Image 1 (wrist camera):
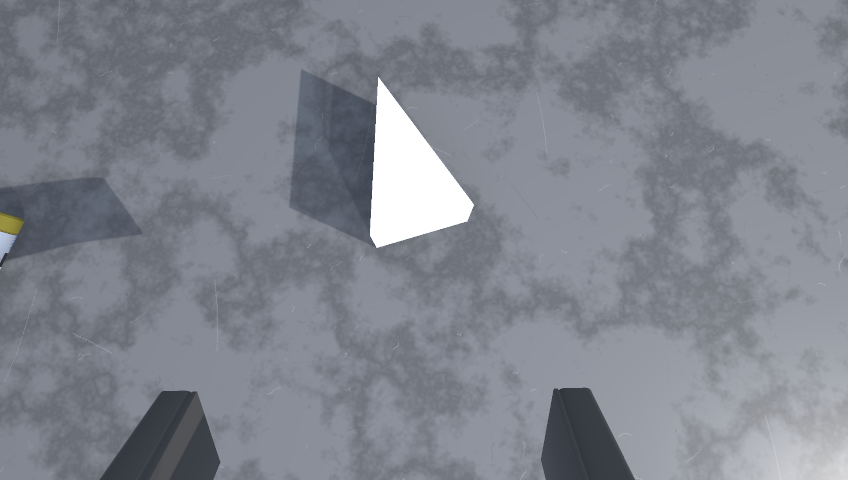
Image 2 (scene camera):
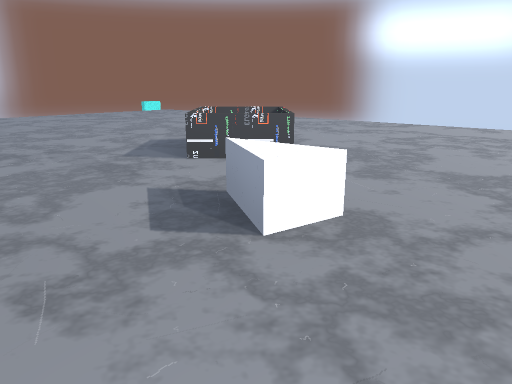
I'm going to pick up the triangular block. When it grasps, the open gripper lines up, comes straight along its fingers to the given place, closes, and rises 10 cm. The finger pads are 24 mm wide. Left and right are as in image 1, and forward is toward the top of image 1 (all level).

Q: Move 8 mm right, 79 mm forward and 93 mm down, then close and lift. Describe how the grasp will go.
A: It slips out of the fingers as they lift.

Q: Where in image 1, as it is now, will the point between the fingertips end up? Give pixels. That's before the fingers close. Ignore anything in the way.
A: (419, 199)

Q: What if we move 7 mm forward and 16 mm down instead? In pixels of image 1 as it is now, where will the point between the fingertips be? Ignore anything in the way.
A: (384, 385)

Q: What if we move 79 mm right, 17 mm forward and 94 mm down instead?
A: (583, 341)

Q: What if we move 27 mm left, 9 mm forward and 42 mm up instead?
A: (163, 418)

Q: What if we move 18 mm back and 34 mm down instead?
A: (388, 467)

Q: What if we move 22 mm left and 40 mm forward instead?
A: (288, 249)

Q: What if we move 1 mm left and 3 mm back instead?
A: (372, 442)

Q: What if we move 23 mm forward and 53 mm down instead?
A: (393, 326)
